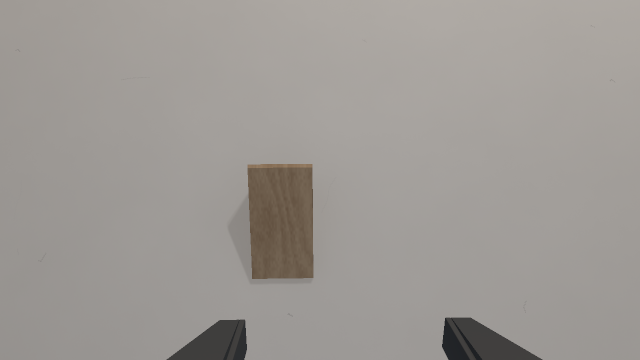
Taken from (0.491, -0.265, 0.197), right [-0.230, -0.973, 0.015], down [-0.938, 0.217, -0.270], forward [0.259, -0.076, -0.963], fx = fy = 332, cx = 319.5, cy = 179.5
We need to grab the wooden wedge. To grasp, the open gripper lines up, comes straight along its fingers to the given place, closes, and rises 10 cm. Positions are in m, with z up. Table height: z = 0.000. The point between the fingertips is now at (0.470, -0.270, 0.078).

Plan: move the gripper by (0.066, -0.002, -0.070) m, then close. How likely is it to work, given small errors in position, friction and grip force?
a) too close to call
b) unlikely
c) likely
a
